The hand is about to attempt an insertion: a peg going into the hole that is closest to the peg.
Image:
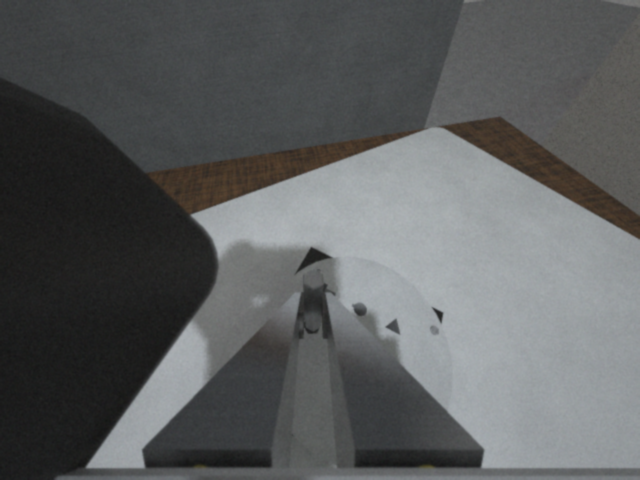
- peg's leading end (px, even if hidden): (313, 323)
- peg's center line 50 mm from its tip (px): (313, 287)
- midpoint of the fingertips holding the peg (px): (313, 303)
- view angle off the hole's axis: 14 deg
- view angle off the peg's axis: 20 deg
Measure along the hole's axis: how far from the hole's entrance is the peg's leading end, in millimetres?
Hard to tell from nearly end-on: probably 0 to 9 mm. A side view would settle it.
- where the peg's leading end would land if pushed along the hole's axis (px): (312, 324)
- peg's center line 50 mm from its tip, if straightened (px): (327, 299)
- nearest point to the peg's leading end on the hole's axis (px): (312, 324)
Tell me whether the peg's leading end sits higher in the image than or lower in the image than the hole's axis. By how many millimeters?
higher, 1 mm
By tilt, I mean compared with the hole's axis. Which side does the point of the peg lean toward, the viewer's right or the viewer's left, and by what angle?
The viewer's right, 8°
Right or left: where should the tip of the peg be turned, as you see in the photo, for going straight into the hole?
left
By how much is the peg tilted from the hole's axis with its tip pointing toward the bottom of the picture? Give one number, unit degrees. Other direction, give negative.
7
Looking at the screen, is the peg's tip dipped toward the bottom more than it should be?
Yes
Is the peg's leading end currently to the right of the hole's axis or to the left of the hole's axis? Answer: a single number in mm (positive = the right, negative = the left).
0
